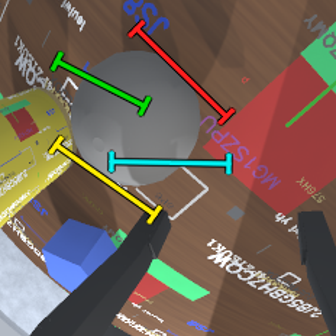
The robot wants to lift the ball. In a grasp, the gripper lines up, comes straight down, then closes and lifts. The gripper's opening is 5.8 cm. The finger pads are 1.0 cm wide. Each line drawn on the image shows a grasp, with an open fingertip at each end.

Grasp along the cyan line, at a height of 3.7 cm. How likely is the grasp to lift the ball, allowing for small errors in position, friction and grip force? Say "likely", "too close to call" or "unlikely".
unlikely
